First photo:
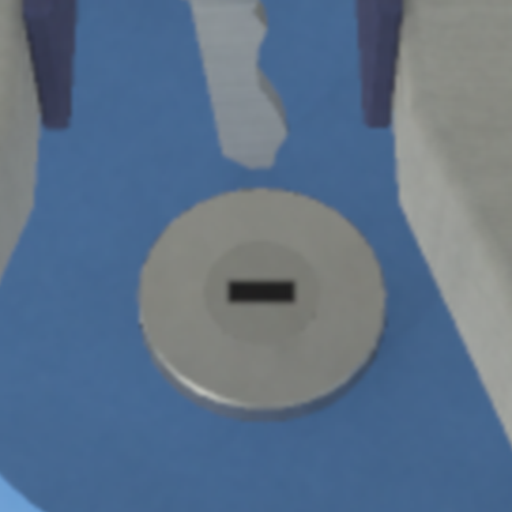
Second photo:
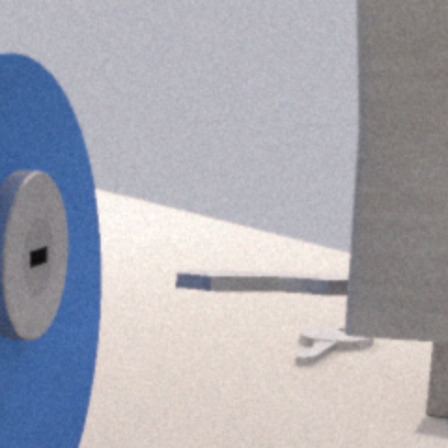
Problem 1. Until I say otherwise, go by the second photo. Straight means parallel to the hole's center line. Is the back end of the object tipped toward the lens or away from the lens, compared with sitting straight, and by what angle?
Away from the lens, 6°
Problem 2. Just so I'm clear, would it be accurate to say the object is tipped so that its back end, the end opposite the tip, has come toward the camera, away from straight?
No
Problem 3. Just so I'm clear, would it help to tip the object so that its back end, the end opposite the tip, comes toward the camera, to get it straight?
Yes
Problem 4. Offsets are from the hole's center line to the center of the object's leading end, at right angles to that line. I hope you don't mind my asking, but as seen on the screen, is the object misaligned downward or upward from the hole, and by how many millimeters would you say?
Downward, 2.6 mm
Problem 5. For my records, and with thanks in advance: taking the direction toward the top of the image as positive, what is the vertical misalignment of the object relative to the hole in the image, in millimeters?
-2.6 mm
